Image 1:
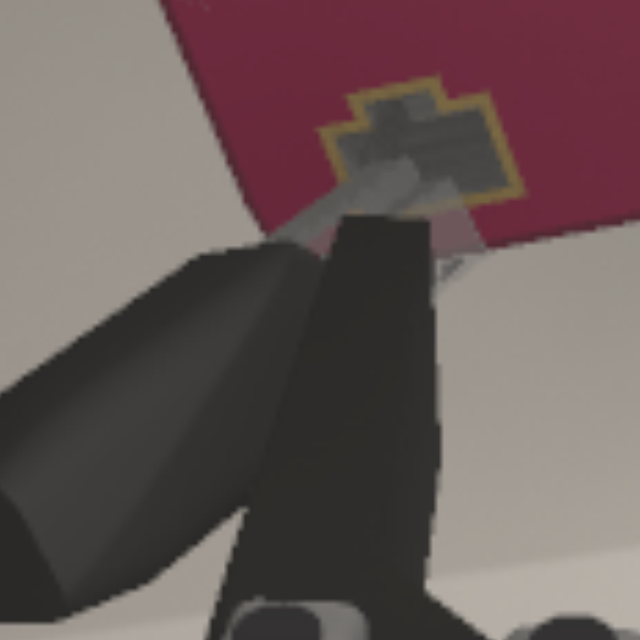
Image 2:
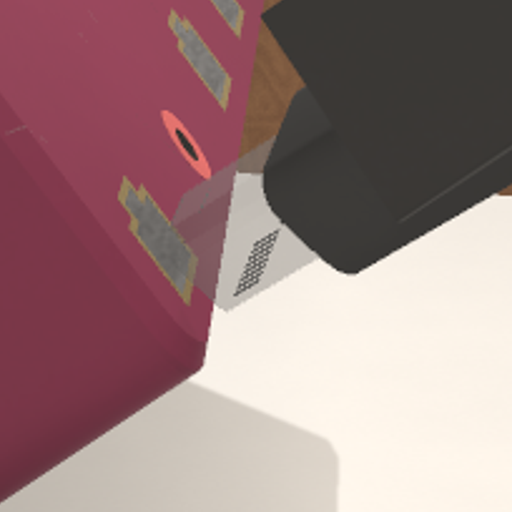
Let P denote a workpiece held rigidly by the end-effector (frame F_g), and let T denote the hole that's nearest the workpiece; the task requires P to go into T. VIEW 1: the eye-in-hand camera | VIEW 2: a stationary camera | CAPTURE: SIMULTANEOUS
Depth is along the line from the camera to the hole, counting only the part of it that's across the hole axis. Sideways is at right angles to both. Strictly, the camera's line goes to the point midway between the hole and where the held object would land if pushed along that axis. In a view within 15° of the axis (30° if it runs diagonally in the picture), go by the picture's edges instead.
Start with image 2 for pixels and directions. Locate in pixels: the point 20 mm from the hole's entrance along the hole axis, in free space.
[339, 124]

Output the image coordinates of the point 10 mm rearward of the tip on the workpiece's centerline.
[288, 205]

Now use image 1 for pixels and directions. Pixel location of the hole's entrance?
[421, 161]

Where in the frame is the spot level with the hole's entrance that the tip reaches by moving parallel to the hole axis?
[433, 197]

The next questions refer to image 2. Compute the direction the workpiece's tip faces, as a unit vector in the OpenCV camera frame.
[-0.63, 0.37, 0.68]

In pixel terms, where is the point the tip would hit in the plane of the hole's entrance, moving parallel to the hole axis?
[184, 271]

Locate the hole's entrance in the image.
[164, 244]

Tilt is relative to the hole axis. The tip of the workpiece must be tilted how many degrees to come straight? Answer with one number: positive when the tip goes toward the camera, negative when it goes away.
+27°

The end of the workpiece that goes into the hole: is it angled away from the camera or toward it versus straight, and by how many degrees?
Away from the camera, 27°

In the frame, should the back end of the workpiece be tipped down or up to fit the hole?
up

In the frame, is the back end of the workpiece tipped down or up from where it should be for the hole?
down

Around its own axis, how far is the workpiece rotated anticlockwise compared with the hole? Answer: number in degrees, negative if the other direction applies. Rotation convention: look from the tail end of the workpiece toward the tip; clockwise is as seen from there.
11

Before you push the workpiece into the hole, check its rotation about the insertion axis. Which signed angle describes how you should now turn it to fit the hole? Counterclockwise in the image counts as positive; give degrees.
-11°

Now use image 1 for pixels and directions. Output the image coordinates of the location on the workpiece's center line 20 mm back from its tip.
[237, 361]

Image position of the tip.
[422, 222]

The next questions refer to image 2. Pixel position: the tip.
[216, 249]

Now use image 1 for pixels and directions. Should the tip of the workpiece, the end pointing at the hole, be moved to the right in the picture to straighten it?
No

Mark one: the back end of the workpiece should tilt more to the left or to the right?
right
